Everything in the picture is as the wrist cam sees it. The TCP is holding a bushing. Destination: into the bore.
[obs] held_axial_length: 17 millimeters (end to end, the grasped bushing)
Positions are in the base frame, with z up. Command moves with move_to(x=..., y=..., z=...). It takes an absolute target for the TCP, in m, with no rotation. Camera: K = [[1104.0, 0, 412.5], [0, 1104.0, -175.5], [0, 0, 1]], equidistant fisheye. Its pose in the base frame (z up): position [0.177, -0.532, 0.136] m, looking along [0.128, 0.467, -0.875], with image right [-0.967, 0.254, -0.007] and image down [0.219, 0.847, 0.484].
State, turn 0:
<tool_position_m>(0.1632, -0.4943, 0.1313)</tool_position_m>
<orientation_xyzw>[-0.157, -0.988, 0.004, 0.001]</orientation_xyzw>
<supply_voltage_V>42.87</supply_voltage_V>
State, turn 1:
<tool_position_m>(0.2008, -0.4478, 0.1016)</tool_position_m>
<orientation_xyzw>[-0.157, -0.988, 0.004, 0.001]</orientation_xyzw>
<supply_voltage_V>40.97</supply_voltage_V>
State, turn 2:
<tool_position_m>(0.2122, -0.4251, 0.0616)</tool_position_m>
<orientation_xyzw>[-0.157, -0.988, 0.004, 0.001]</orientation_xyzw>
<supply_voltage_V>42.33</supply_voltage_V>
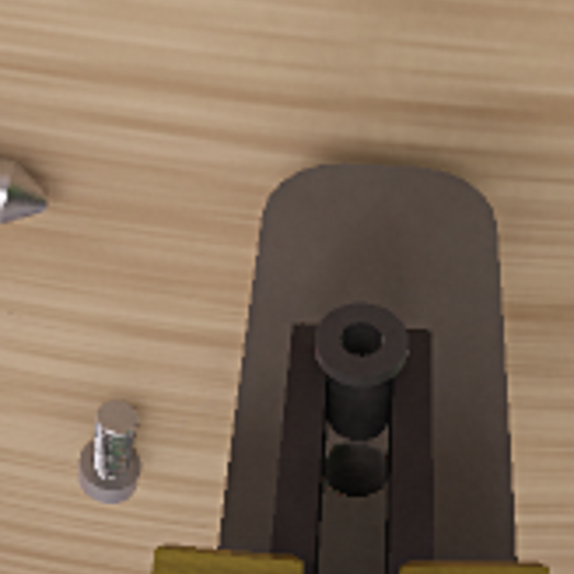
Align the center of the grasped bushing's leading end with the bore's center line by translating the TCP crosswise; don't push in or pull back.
move_to(x=0.2122, y=-0.4251, z=0.0611)

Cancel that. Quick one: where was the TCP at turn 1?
(0.2008, -0.4478, 0.1016)

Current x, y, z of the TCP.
(0.2122, -0.4251, 0.0616)

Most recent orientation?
[-0.157, -0.988, 0.004, 0.001]

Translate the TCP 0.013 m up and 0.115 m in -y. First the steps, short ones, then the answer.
Now at (0.2122, -0.4251, 0.0616)
Move by (0.0000, -0.1150, 0.0130)
x: 0.2122 + 0.0000 = 0.2122
y: -0.4251 - 0.1150 = -0.5401
z: 0.0616 + 0.0130 = 0.0746
=> move_to(x=0.2122, y=-0.5401, z=0.0746)
